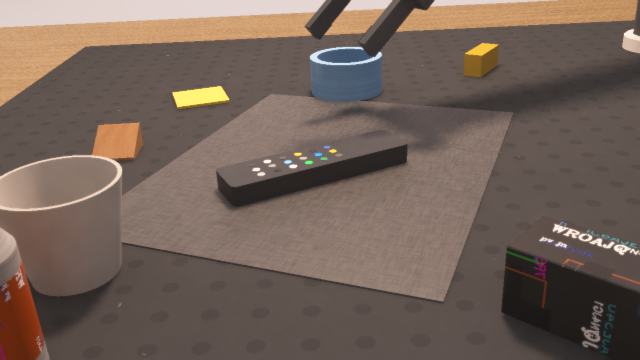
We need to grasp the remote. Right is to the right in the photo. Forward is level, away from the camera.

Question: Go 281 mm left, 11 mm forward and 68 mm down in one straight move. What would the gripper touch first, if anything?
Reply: Nothing
